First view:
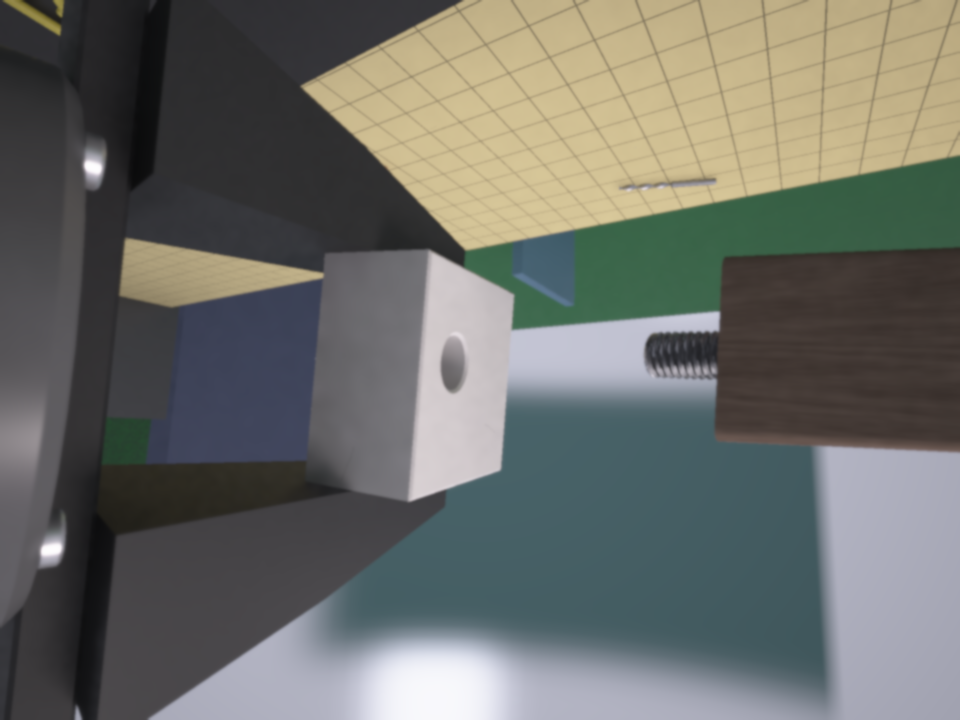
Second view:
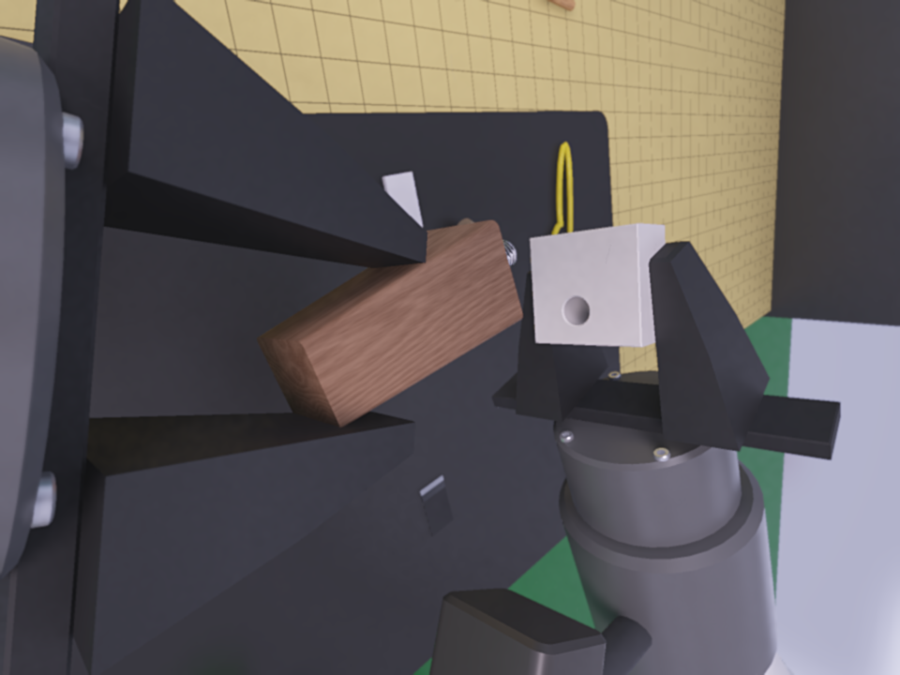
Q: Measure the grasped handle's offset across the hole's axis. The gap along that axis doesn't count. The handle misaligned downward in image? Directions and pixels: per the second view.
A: No

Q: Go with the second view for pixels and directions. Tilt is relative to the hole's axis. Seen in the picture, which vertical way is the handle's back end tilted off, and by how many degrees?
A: Down, 20°

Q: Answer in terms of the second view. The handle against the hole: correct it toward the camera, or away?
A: toward the camera

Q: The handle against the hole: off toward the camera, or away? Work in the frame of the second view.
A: away

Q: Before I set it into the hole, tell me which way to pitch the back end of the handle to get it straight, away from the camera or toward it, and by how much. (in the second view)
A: Toward the camera by 2°

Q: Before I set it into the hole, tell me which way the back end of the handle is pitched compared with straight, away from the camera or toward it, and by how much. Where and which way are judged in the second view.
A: Away from the camera by 2°
